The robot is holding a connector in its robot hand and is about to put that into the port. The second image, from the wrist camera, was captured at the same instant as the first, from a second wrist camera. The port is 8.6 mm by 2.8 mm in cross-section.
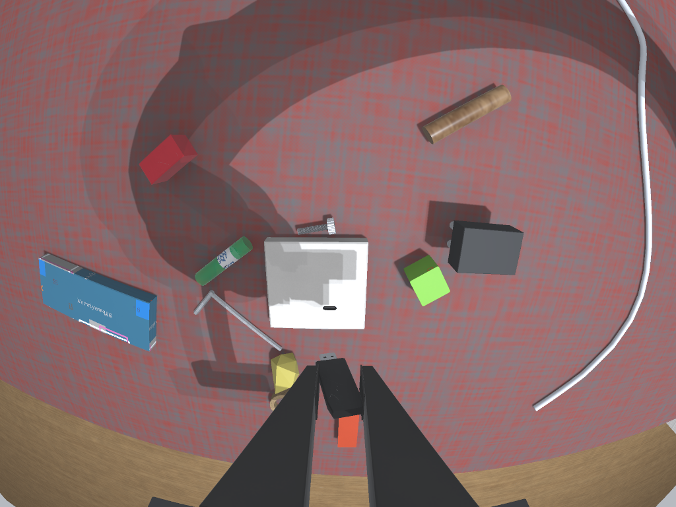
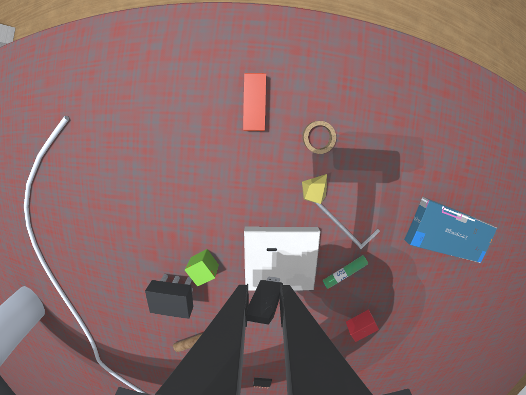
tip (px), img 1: (327, 354)
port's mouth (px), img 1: (329, 308)
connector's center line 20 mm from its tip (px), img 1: (336, 380)
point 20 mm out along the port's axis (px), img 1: (328, 324)
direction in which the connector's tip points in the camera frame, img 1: [-0.23, -0.32, 0.92]
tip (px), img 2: (273, 278)
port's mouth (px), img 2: (271, 249)
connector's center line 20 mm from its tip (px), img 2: (266, 296)
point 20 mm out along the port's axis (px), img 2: (272, 262)
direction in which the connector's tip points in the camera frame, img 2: [0.24, -0.25, 0.94]
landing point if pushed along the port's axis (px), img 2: (271, 246)
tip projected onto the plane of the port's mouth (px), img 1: (329, 312)

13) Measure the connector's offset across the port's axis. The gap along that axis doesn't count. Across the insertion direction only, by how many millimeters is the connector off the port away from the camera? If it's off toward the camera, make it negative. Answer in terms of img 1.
+2.8 mm

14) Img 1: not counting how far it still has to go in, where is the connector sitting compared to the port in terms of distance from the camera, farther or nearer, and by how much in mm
farther, 2.8 mm

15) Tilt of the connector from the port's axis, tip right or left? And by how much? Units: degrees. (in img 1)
14 deg left

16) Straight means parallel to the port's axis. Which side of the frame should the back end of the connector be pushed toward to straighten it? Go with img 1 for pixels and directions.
Left

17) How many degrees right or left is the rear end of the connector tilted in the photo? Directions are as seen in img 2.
13° left.

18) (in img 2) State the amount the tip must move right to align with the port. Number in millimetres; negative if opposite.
-0.3
